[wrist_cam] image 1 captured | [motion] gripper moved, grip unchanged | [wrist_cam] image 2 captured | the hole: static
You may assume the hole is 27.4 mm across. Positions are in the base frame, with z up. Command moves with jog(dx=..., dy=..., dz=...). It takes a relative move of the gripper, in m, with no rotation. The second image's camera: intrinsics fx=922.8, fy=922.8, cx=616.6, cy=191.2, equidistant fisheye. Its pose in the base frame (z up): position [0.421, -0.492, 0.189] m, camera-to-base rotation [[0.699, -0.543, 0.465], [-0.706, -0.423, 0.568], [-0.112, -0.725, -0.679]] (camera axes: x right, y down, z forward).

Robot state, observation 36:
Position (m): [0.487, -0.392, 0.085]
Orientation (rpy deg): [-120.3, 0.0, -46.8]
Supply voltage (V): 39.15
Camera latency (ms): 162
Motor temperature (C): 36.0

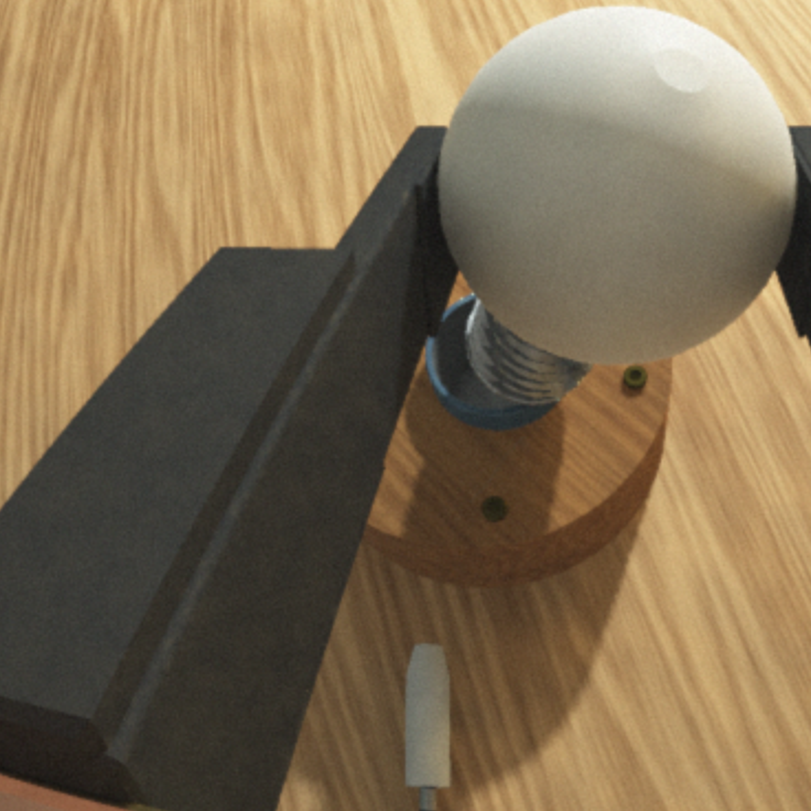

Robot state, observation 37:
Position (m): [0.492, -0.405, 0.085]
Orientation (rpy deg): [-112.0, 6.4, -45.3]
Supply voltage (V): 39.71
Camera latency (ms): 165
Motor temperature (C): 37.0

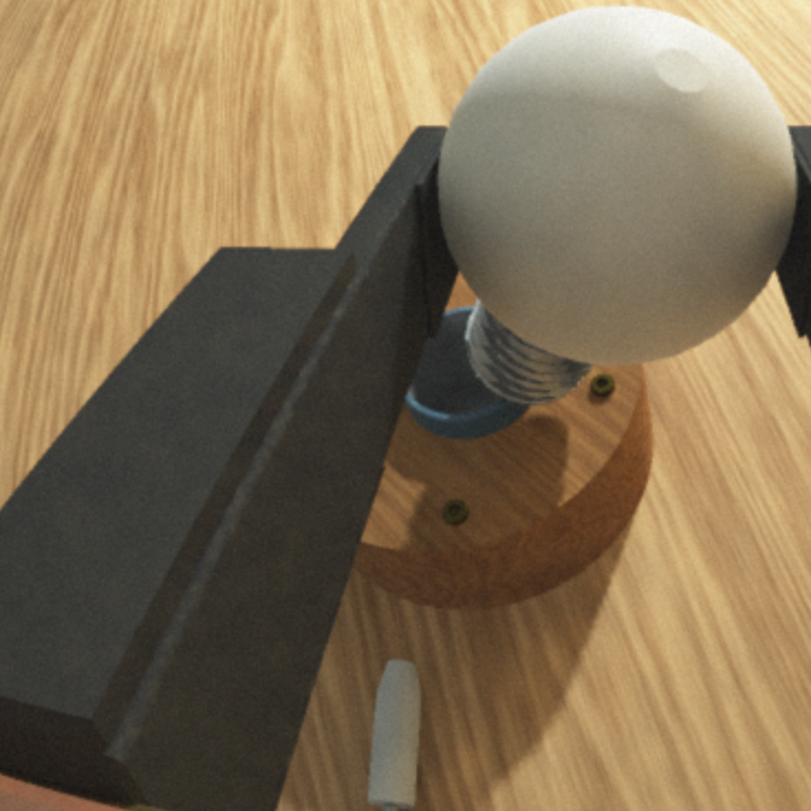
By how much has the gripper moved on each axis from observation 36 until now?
[0.005, -0.013, 0.000]
